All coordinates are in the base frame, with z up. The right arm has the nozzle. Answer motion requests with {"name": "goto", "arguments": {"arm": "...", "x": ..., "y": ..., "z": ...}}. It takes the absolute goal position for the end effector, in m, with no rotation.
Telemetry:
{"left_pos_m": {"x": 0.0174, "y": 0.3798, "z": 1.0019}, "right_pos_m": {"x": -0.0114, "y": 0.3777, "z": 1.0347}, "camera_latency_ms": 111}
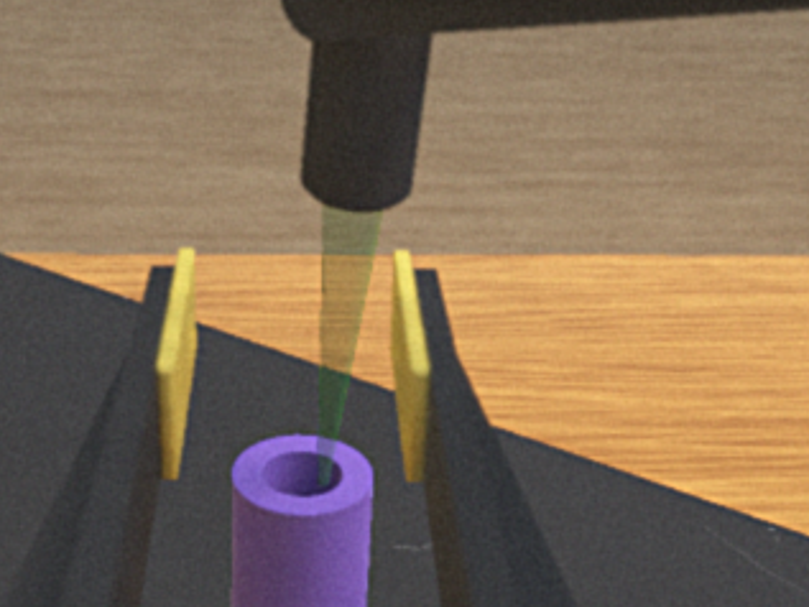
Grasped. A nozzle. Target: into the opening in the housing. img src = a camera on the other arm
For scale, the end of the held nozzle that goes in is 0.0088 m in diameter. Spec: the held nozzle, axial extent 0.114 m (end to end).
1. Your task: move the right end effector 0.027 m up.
{"name": "goto", "arguments": {"arm": "right", "x": -0.0114, "y": 0.3777, "z": 1.0617}}
